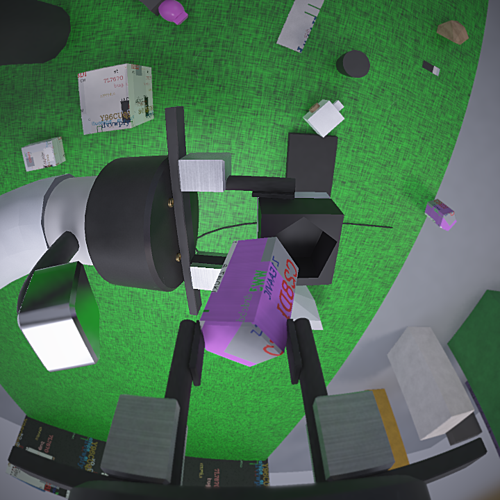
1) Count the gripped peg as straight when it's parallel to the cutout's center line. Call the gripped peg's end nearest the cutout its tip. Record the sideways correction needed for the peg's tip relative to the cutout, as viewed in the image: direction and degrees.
Left, 17°
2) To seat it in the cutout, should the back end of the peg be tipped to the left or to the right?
right
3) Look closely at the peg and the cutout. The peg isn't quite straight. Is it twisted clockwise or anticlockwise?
clockwise
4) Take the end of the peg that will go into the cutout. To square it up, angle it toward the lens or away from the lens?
Away from the lens
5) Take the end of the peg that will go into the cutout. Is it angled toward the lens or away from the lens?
Toward the lens
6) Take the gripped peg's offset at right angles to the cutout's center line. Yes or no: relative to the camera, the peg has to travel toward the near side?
No
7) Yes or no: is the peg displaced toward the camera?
Yes
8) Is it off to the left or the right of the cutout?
left
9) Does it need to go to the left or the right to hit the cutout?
right
